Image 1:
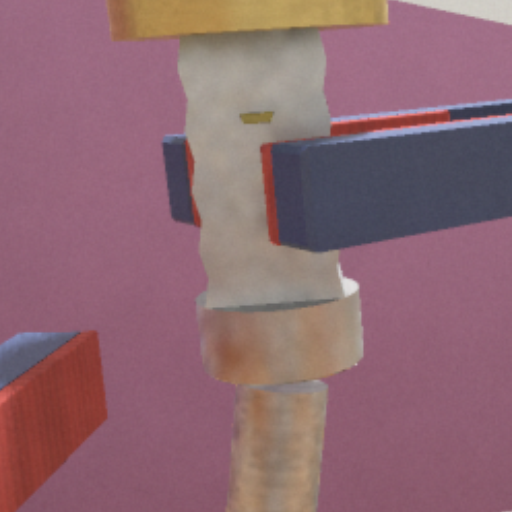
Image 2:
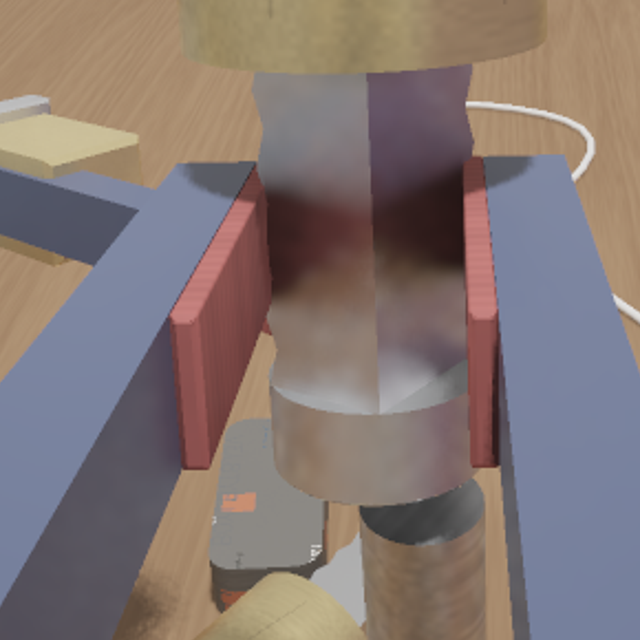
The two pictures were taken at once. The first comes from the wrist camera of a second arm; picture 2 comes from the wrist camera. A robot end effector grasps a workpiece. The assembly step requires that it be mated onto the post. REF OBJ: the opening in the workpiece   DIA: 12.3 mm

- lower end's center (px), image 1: (284, 361)
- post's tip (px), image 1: (282, 382)
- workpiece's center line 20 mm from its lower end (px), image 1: (267, 193)
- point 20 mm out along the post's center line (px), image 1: (295, 220)
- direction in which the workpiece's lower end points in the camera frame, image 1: [0.06, 0.96, 0.28]
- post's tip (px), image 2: (421, 501)
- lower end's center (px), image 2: (380, 455)
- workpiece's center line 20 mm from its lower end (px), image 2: (371, 243)
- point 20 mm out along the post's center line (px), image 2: (413, 312)
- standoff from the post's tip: 3.6 mm
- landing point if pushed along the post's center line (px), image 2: (381, 486)
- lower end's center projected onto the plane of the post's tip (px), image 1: (281, 390)

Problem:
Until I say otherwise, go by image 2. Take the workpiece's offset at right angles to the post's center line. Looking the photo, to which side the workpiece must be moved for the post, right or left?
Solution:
Right

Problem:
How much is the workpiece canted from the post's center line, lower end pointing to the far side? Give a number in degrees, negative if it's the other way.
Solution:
-11

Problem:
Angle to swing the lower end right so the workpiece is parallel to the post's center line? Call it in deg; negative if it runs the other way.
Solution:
1

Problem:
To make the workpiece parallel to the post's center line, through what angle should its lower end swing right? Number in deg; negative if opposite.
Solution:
1

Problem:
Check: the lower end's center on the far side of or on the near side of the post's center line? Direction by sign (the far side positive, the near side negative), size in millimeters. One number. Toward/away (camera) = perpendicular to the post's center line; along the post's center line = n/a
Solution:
2.4

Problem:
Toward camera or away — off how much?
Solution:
2.4 mm away from the camera.
